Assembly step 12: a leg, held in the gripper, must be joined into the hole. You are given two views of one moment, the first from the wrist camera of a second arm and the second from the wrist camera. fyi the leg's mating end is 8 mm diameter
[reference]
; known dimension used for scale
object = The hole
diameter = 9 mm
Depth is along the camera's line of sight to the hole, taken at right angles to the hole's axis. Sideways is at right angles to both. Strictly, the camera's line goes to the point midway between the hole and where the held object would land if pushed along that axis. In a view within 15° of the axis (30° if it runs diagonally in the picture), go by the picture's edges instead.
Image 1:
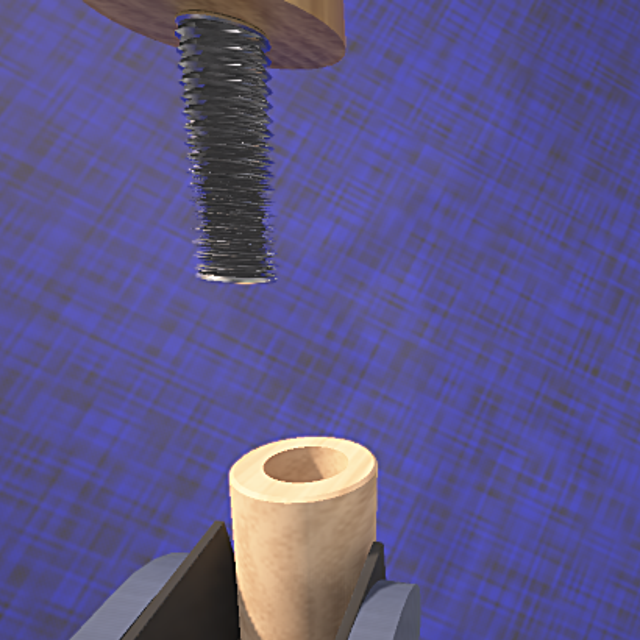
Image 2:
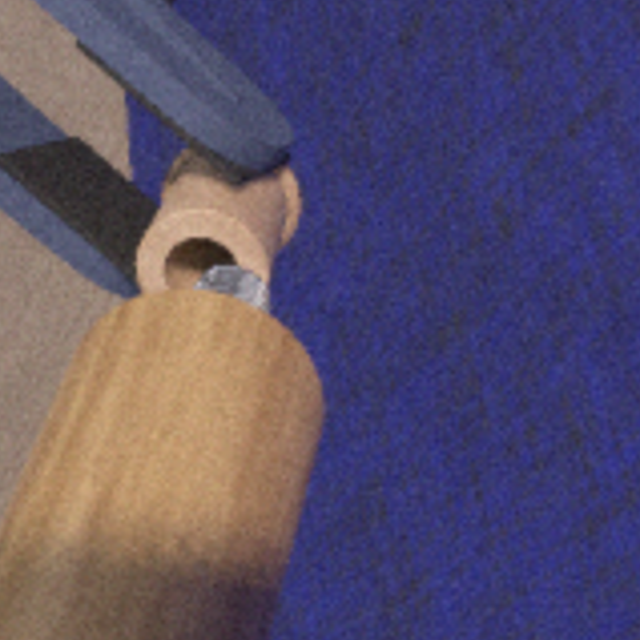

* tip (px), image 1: (238, 280)
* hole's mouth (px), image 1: (307, 463)
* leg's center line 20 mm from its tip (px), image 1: (225, 64)
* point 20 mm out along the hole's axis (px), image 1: (303, 281)
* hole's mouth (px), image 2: (202, 273)
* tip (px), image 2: (232, 299)
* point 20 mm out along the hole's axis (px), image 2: (171, 347)
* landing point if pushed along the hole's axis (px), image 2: (254, 232)
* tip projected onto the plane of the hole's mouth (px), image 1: (248, 448)

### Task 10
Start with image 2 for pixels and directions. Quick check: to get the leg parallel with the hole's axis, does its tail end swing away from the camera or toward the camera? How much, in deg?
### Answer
0°

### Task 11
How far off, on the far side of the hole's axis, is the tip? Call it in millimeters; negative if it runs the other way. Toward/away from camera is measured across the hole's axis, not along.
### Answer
-7.1

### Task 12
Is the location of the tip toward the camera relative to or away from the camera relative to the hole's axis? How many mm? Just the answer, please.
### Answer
toward, 7.1 mm
